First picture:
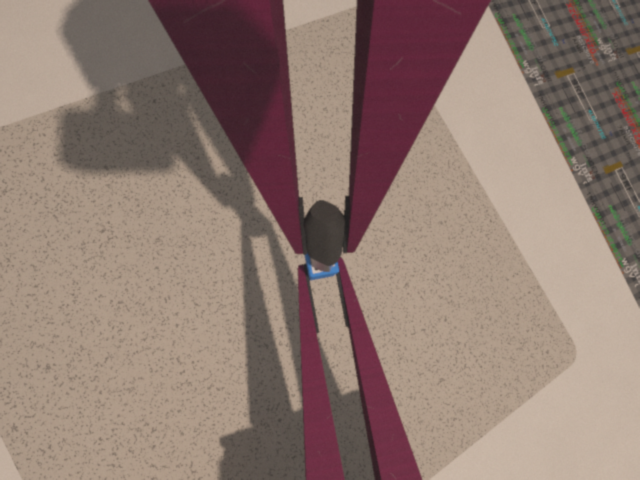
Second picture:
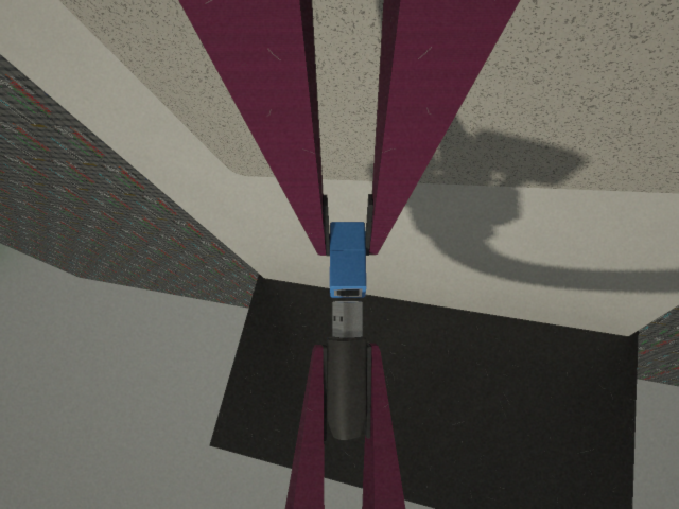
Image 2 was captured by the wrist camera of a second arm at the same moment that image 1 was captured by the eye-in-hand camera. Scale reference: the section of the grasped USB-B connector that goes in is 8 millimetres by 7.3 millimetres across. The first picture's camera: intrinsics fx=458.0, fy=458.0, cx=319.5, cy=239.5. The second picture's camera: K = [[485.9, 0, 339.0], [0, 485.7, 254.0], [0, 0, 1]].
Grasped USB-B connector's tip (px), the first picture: (324, 262)
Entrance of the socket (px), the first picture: (321, 259)
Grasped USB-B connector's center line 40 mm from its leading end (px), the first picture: (324, 217)
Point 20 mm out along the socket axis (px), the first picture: (324, 253)
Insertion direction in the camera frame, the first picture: [-0.04, 0.15, 0.99]
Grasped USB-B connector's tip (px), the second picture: (346, 301)
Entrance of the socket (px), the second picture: (348, 292)
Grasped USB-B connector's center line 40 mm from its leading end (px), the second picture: (346, 422)
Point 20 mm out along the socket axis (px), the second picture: (348, 351)
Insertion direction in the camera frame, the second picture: [0.00, -0.94, 0.34]
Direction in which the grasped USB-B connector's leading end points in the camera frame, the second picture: [0.00, -1.00, 0.06]
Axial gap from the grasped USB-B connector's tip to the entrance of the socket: 4 mm
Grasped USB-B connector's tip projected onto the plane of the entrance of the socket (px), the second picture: (346, 291)
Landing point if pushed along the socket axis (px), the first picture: (324, 263)

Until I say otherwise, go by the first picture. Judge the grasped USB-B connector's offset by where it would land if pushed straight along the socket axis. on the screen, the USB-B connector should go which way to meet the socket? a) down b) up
b

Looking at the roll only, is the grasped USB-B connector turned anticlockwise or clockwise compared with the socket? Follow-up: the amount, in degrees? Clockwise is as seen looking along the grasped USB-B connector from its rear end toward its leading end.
Clockwise, 39°

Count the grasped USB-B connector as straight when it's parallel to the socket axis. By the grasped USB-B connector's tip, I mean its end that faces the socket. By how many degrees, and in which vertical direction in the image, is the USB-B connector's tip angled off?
16° down
